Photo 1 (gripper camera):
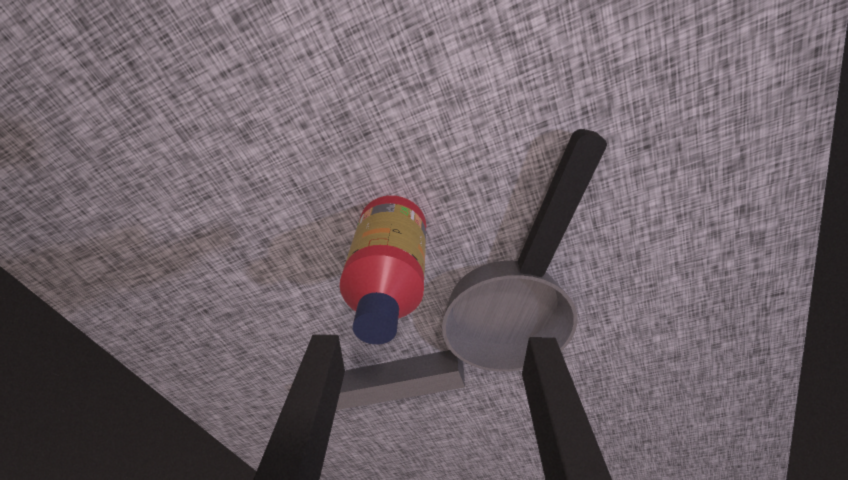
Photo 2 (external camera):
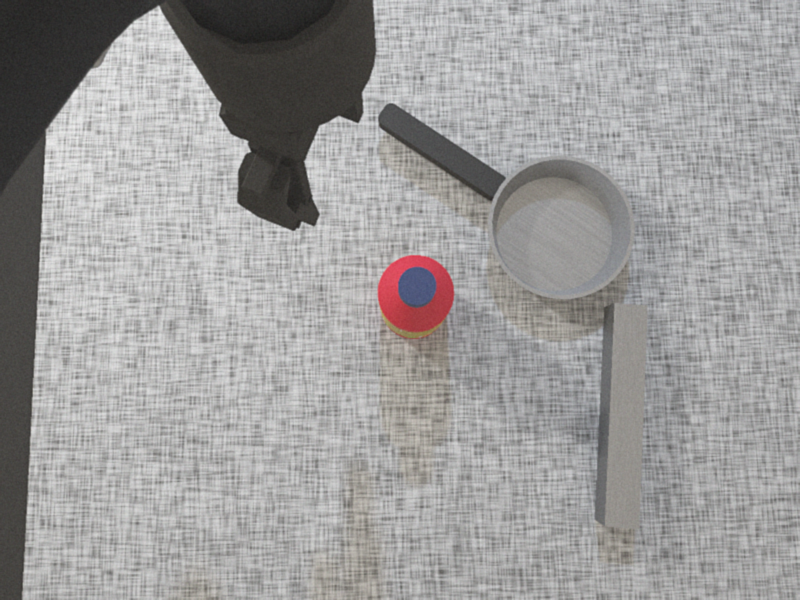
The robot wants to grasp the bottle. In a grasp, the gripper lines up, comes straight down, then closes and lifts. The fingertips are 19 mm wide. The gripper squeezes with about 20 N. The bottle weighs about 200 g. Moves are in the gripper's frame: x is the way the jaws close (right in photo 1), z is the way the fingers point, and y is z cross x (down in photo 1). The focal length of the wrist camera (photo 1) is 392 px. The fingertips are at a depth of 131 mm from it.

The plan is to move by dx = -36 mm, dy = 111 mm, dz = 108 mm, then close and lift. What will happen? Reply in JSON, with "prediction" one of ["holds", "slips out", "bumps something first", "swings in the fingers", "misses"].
{"prediction": "misses"}

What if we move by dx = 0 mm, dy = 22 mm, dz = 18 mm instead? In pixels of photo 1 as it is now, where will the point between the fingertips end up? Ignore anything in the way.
[433, 356]

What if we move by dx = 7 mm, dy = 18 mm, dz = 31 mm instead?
[448, 326]

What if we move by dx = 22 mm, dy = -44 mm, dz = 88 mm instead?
[483, 138]

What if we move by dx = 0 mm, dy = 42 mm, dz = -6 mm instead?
[432, 443]

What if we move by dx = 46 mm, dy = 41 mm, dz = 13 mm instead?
[544, 397]

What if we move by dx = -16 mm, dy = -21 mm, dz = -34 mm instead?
[364, 409]

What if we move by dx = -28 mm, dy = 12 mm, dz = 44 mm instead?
[370, 294]
